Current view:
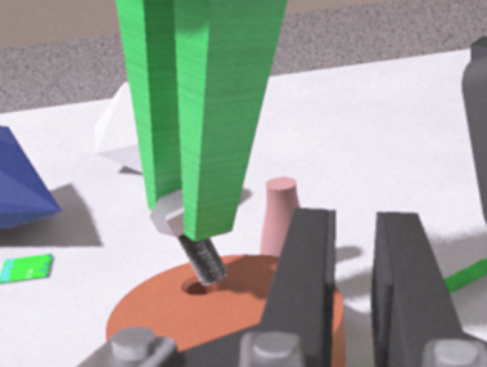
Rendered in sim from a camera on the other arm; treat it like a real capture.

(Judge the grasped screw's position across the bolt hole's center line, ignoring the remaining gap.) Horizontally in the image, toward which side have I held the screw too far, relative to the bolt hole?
The right.
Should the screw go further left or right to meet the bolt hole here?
left
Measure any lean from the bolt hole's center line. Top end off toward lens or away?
toward
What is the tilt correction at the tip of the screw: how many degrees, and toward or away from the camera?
3° toward the camera
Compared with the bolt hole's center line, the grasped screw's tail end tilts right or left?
left
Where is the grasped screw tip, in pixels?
[214, 276]
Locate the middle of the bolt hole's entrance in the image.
[201, 284]
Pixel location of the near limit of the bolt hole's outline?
[202, 292]
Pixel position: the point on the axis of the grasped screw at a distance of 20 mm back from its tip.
[188, 228]
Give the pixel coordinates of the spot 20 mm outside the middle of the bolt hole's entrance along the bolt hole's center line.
[193, 231]
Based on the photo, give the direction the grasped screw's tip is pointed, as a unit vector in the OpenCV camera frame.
[0.33, 0.77, 0.54]
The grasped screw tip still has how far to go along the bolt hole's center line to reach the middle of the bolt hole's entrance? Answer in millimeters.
3.3 mm
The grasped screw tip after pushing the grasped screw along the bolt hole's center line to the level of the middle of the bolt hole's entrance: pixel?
[215, 284]
